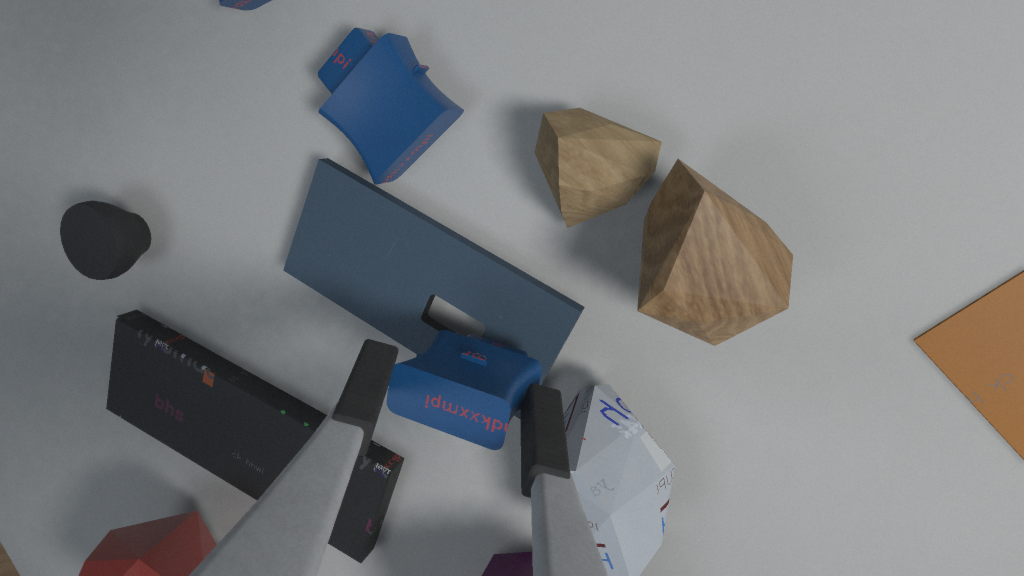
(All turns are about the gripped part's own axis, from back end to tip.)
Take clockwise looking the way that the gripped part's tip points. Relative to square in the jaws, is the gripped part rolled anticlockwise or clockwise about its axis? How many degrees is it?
Anticlockwise, 7 degrees
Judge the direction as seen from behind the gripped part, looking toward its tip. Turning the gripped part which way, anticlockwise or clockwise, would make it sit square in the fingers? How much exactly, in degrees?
Clockwise, 7 degrees
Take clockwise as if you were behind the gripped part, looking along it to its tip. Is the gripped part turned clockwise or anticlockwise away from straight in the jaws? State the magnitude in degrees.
Anticlockwise, 7 degrees
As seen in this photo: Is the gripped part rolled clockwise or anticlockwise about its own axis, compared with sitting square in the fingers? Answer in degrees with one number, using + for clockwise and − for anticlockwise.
-7
